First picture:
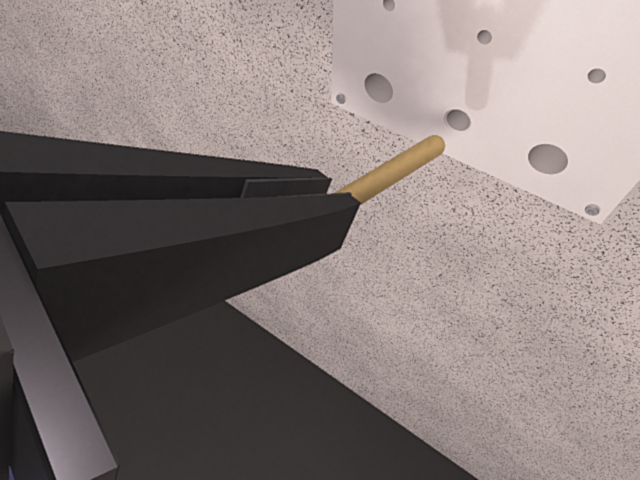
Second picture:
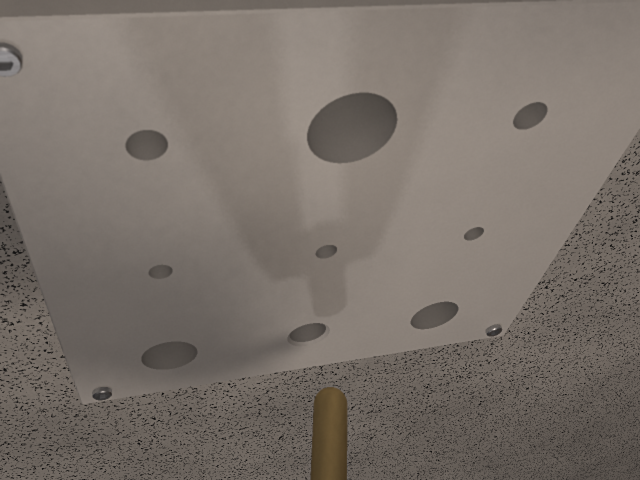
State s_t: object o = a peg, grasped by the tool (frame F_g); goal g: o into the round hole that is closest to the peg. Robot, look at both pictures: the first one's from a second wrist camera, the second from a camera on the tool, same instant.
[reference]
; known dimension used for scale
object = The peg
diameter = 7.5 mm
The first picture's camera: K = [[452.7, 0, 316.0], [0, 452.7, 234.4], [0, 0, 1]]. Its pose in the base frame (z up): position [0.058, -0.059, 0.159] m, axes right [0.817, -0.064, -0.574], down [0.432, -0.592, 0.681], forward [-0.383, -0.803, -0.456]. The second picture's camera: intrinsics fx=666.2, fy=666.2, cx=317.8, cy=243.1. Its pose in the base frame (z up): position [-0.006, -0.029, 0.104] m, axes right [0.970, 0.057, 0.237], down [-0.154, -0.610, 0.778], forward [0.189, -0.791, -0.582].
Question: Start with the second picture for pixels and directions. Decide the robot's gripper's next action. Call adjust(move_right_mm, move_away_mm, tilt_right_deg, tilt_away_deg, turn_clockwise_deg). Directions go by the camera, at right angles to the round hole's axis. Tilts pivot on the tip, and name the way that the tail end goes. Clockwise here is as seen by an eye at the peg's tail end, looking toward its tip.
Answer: adjust(-1.7, 3.4, 15, 7, 0)
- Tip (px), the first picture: [441, 141]
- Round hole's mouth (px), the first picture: [457, 121]
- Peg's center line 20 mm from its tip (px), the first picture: [399, 167]
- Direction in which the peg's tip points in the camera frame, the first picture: [0.78, -0.49, 0.39]
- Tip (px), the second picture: [330, 389]
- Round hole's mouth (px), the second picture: [308, 334]
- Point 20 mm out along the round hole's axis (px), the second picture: [328, 411]
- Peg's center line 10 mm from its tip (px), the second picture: [329, 430]
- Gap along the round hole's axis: 16.6 mm
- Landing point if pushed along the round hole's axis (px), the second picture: [313, 326]
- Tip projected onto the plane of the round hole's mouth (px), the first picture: [462, 114]
